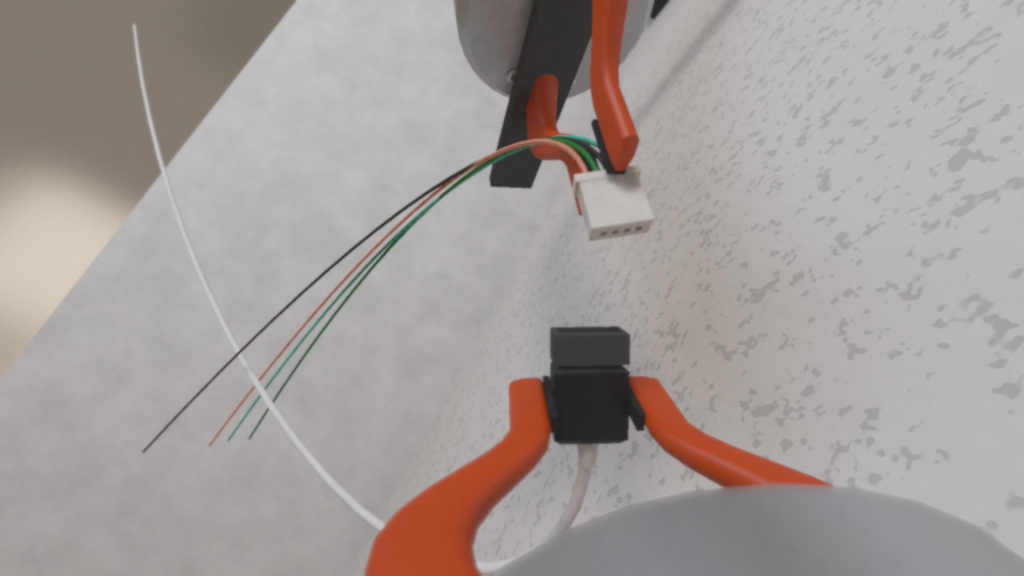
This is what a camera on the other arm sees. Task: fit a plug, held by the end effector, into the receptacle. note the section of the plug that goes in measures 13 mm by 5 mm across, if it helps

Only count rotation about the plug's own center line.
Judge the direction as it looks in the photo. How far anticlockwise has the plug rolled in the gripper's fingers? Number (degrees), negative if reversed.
16
